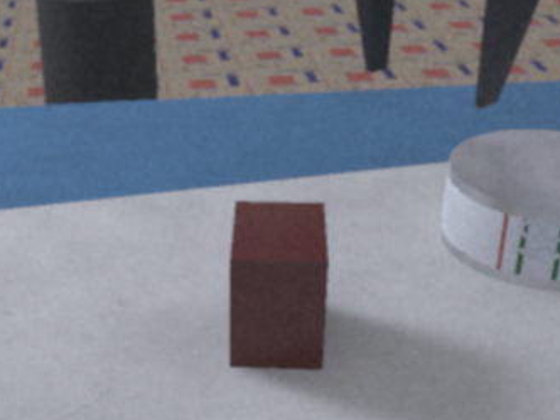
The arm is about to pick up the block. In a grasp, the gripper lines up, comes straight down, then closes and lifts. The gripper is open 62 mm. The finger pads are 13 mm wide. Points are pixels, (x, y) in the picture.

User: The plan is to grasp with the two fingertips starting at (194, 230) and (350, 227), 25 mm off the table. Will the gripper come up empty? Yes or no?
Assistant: Yes
